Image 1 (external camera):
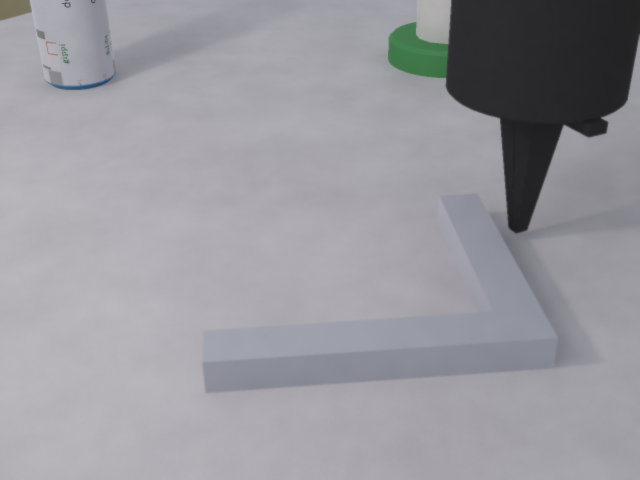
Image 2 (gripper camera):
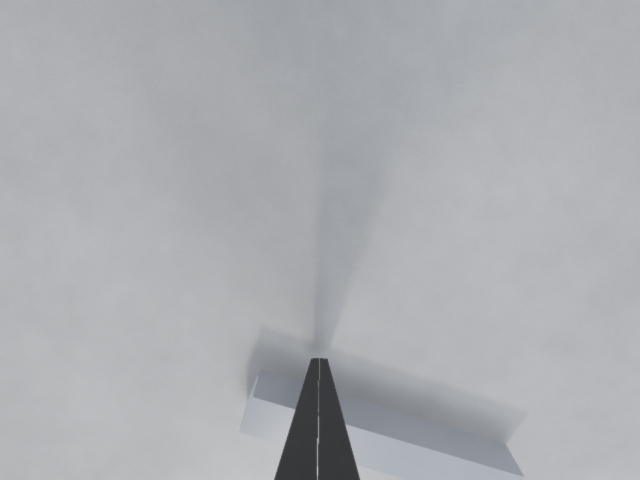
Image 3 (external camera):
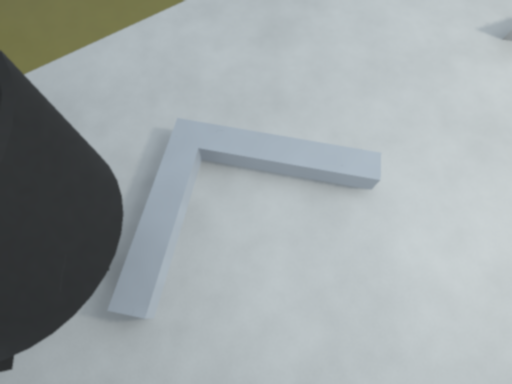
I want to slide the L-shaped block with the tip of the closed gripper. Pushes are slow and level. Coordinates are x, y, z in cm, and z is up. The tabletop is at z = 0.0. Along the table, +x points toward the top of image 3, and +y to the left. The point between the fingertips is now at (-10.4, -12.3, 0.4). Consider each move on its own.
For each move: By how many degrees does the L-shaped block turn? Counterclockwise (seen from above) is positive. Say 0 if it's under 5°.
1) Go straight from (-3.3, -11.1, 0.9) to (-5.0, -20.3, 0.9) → 0
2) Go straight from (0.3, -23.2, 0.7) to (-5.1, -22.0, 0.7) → -16
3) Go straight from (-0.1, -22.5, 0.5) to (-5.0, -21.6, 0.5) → -14
